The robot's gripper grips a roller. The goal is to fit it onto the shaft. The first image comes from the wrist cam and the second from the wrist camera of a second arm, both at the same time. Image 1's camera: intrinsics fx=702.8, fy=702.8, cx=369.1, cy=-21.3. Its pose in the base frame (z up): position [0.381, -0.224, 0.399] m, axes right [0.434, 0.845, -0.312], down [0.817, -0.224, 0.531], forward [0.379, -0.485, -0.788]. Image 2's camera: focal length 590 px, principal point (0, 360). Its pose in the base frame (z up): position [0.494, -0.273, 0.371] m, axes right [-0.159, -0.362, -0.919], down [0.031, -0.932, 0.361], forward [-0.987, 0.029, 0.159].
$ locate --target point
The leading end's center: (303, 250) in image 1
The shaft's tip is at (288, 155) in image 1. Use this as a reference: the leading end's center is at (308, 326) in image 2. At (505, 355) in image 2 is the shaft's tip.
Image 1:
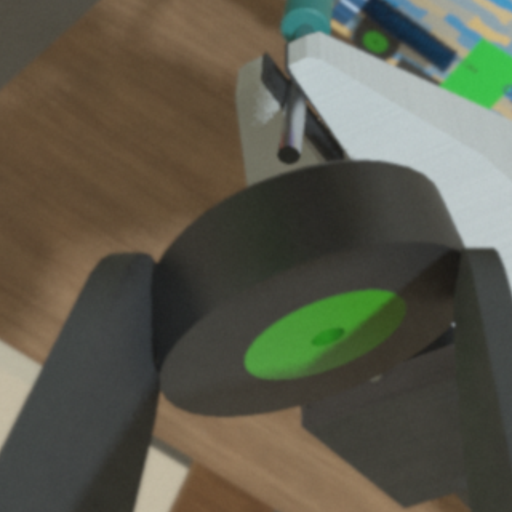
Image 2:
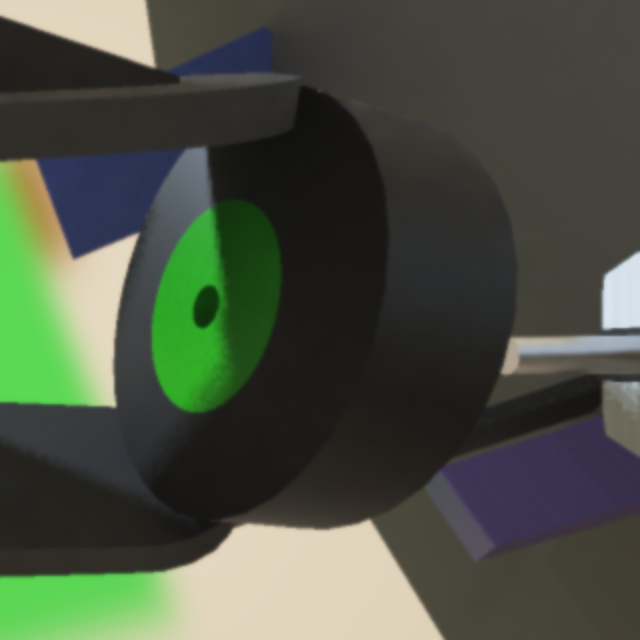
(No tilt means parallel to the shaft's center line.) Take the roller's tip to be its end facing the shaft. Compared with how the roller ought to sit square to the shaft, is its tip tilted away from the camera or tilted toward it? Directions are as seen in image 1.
Toward it
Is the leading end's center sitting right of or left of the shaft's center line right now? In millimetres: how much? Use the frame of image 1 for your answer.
right, 3.3 mm
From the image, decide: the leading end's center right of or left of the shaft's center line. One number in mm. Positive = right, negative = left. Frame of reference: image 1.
3.3
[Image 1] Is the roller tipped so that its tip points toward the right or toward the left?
Its tip points toward the left.
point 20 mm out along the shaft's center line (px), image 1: (273, 266)
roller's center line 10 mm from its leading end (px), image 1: (326, 330)
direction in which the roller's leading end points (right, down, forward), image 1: [-0.32, -0.63, 0.71]
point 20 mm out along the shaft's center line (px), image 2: (270, 357)
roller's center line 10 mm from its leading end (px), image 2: (212, 308)
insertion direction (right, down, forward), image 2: [0.99, -0.01, -0.15]
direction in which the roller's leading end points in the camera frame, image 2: [0.96, 0.15, 0.24]
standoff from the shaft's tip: 17.3 mm
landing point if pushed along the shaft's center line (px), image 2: (519, 323)
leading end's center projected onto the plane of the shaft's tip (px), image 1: (311, 156)
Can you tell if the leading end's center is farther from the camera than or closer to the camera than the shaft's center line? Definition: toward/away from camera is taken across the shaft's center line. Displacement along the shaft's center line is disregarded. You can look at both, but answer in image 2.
closer
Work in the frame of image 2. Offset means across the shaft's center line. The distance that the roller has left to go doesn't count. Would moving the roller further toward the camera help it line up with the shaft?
No
